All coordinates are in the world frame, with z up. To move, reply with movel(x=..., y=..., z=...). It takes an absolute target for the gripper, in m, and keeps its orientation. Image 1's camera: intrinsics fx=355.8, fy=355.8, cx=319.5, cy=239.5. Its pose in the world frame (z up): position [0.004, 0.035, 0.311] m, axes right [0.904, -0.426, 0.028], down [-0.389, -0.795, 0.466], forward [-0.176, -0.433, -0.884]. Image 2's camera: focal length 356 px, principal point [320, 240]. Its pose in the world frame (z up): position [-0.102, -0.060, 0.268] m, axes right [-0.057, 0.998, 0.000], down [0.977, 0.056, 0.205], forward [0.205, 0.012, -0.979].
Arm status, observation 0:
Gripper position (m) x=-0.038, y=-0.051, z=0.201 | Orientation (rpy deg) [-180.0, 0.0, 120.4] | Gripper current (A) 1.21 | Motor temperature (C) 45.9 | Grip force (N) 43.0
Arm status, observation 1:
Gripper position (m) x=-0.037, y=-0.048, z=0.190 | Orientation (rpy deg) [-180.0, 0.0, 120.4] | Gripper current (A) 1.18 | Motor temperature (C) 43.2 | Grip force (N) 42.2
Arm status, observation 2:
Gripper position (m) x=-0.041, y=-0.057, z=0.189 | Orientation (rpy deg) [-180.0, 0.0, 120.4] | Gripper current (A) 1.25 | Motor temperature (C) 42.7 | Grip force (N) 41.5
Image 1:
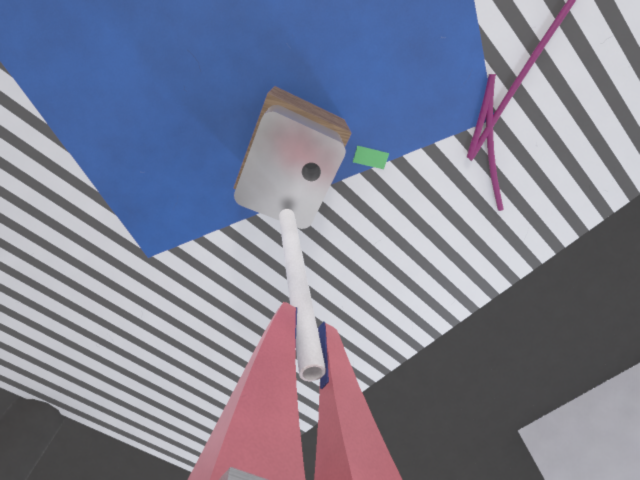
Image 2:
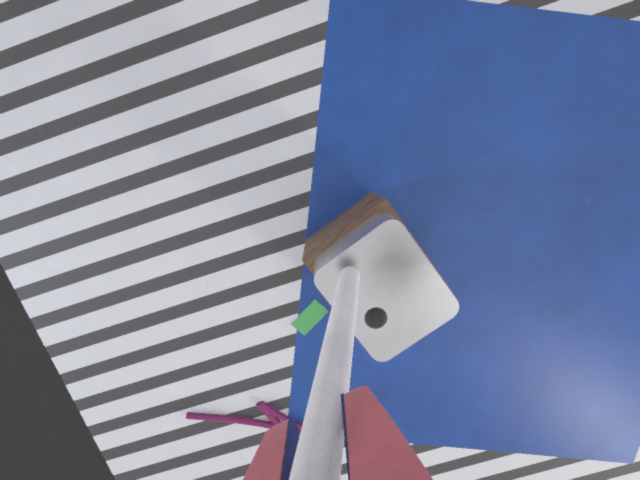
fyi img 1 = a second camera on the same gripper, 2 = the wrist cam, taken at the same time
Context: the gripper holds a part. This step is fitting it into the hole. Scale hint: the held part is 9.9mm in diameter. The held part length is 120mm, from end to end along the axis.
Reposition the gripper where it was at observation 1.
movel(x=-0.037, y=-0.048, z=0.190)
